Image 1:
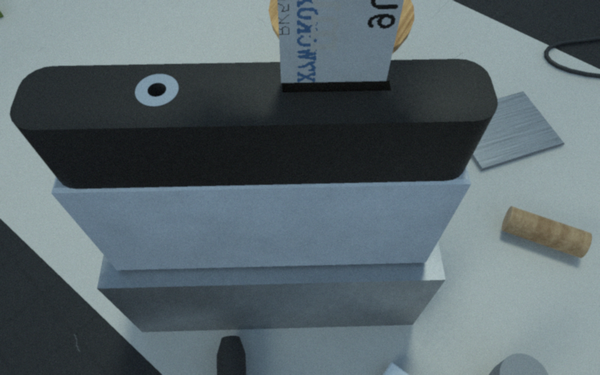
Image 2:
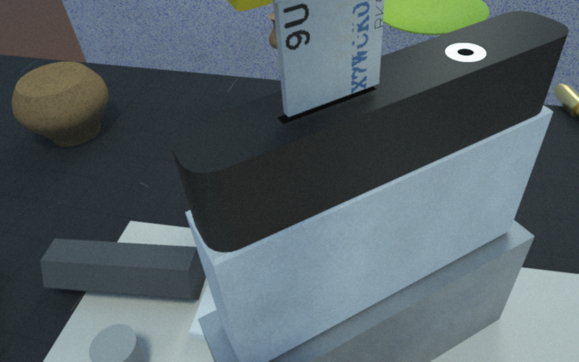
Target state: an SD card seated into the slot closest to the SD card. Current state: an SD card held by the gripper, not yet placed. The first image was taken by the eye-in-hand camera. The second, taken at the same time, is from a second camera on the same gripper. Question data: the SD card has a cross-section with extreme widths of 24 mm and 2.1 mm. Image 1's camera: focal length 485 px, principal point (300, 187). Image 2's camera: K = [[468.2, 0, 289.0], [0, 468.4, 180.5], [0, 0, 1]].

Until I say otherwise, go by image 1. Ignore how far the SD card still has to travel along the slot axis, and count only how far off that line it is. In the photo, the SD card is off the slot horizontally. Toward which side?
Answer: The left side
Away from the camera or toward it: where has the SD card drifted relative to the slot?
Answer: Away from it
